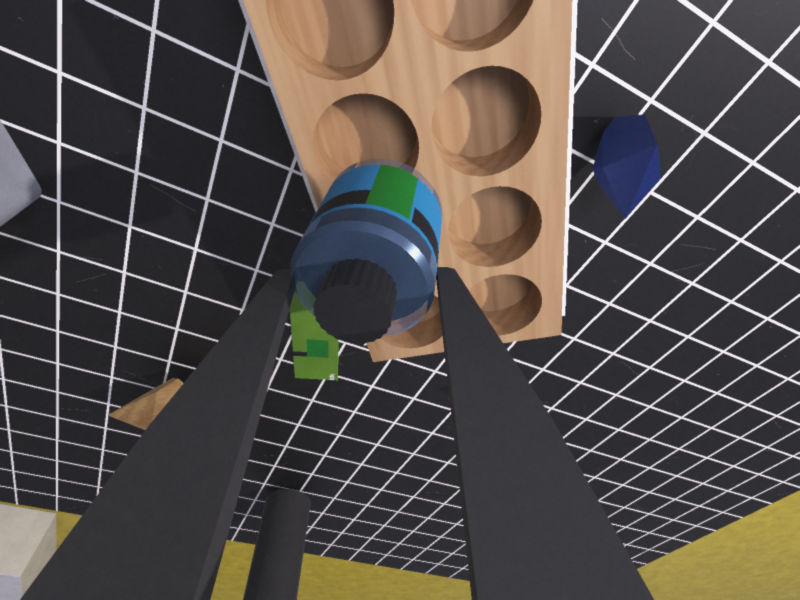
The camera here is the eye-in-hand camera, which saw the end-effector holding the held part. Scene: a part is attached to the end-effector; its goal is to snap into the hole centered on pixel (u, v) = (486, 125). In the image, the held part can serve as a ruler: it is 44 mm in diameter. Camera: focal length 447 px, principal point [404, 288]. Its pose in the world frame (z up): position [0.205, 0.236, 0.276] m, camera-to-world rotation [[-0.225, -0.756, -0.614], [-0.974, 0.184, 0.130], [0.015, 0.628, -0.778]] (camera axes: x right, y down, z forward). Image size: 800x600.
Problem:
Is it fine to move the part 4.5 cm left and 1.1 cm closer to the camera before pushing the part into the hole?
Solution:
No. That move goes the wrong way. Tilt the part's back end 7° right and 2° farther from the camera, pivoting on its leading end. Move the part 4.5 cm right and 1.1 cm closer to the camera. Then guide it straight in.

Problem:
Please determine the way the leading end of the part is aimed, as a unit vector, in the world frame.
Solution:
[-0.04, -0.13, -0.99]

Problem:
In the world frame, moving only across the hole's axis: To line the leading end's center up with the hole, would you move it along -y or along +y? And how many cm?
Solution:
-y, 4.5 cm

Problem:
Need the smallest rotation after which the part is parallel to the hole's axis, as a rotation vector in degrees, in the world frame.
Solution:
[7, -2, 0]

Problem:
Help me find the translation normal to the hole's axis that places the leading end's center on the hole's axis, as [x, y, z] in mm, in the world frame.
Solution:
[10.1, -45.4, 0.0]
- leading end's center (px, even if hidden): [384, 212]
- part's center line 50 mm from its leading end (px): [358, 295]
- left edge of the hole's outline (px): [432, 136]
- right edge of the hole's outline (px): [541, 113]
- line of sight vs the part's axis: 30°
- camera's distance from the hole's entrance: 20.0 cm
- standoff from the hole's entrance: 3.7 cm
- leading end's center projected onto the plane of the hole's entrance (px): [386, 171]
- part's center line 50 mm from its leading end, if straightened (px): [381, 297]
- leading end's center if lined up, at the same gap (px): [502, 161]
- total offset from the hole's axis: 4.7 cm
